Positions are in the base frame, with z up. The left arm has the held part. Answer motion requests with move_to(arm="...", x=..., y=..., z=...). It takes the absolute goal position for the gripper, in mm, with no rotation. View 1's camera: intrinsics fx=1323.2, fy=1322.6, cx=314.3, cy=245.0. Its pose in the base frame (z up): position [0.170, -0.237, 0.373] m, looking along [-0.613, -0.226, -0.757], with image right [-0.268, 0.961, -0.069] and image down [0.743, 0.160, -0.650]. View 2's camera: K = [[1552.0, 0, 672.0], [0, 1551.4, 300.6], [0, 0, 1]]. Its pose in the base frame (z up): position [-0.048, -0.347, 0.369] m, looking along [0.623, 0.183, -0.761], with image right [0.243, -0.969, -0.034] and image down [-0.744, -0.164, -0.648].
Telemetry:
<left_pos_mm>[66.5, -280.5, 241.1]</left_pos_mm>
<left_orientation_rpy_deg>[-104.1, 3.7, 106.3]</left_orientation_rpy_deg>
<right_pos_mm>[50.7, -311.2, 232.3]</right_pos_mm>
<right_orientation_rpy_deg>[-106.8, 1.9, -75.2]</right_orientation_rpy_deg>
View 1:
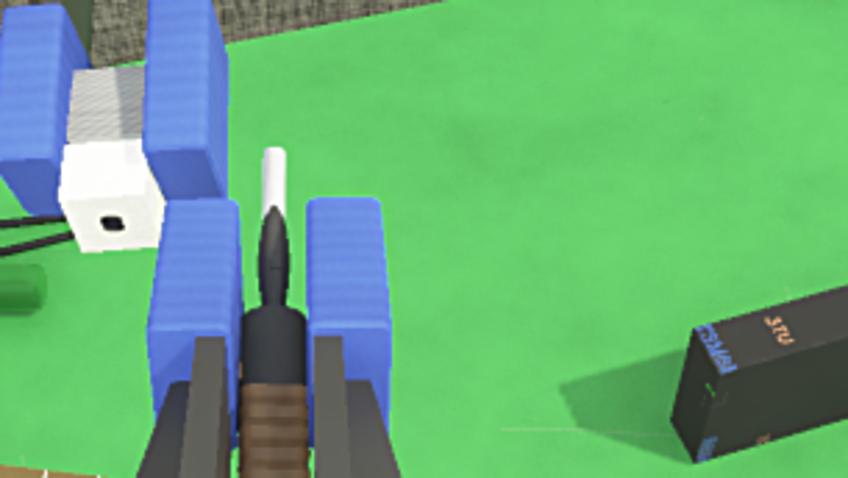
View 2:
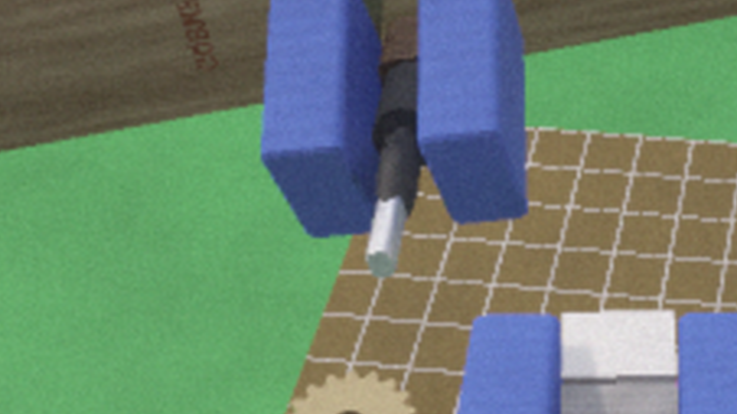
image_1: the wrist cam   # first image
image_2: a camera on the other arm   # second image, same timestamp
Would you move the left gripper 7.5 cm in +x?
move_to(arm="left", x=141.5, y=-280.5, z=241.1)
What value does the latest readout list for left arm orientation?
[-104.1, 3.7, 106.3]
